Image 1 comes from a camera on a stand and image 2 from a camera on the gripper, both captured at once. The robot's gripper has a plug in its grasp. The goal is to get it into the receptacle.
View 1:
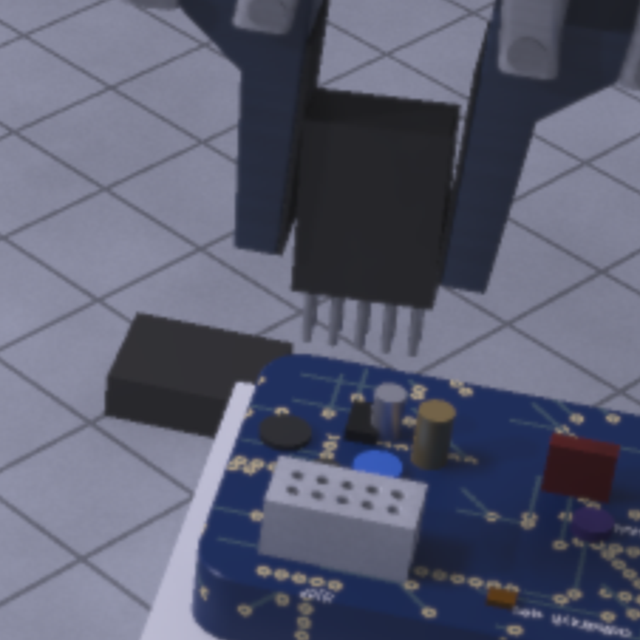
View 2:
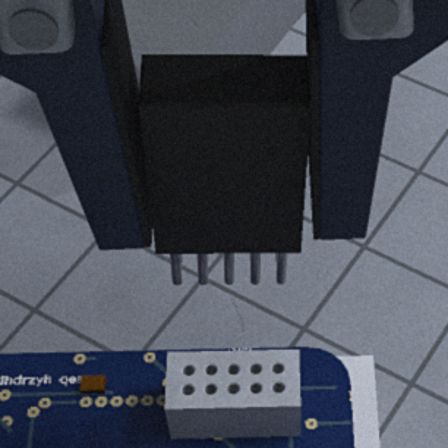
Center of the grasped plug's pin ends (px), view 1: (361, 339)
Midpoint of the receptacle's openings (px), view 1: (346, 492)
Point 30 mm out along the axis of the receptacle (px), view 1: (371, 314)
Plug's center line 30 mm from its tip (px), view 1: (379, 144)
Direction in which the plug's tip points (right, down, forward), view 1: [0.04, 0.76, 0.65]
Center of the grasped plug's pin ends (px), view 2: (229, 270)
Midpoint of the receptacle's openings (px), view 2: (233, 378)
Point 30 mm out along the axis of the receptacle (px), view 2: (221, 261)
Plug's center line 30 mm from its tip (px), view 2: (225, 110)
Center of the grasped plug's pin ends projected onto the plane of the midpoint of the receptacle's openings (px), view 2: (238, 372)
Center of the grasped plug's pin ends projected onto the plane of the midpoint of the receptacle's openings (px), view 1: (339, 495)
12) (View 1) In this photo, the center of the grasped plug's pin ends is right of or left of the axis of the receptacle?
Left
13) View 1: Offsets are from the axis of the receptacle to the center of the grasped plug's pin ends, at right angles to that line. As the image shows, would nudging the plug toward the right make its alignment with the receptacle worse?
No
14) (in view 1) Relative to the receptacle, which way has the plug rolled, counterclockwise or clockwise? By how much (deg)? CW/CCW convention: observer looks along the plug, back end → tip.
Counterclockwise, 1 degree
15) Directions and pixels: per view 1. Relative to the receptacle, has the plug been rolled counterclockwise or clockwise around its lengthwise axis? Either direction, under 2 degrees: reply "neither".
neither
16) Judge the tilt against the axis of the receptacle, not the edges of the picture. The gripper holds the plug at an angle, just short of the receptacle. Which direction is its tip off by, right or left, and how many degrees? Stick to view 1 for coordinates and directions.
Right, 2 degrees
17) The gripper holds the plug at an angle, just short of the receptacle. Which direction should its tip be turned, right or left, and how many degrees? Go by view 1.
Left, 2 degrees
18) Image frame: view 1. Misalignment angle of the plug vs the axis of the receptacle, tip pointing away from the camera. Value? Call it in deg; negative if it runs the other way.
0
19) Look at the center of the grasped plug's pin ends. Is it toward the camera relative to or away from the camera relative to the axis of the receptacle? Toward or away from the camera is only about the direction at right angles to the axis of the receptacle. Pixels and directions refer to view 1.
Toward
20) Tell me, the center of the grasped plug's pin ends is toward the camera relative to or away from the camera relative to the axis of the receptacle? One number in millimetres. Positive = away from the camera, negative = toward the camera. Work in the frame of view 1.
-1.0
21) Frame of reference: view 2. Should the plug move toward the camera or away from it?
toward
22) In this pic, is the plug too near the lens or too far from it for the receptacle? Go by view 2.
Too far
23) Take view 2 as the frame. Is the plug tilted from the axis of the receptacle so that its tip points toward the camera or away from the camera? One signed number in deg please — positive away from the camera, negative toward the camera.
0
